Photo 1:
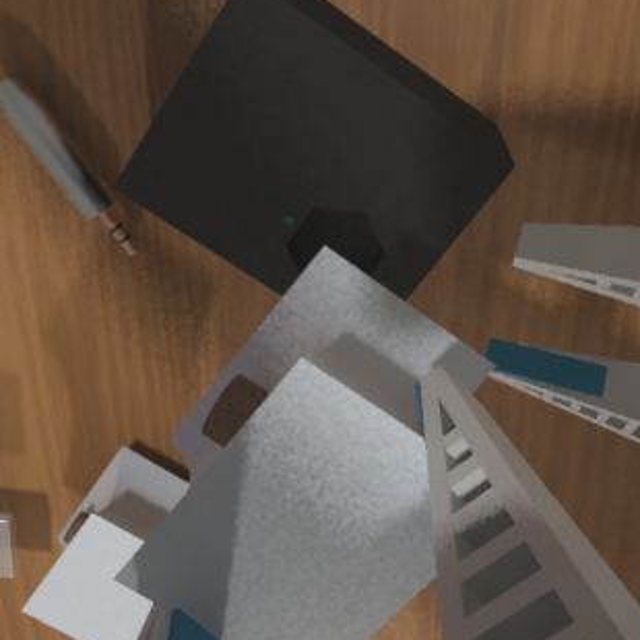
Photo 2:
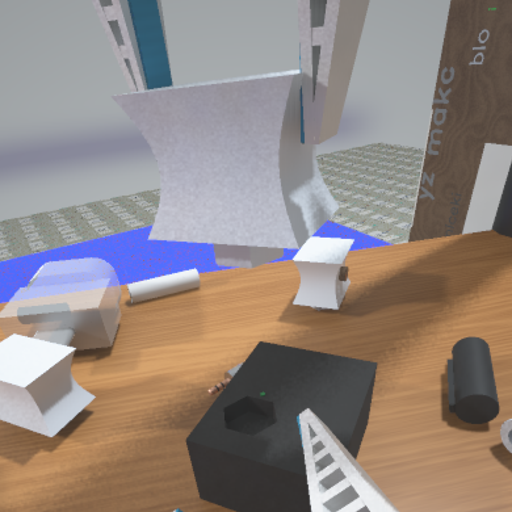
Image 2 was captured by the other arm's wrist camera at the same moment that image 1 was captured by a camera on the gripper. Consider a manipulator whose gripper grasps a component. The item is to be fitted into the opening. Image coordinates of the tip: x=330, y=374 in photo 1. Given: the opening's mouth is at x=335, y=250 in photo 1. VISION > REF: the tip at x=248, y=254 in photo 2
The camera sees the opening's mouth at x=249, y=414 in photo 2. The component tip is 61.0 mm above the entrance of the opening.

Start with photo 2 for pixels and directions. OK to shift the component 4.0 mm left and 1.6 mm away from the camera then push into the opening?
Yes. It's already straight, so go ahead.
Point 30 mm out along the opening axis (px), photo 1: x=328, y=309
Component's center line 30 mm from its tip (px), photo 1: x=312, y=497
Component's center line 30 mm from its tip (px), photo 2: x=234, y=125
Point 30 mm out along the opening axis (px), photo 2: x=243, y=347
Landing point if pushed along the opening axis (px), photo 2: x=261, y=416
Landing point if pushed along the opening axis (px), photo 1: x=345, y=234
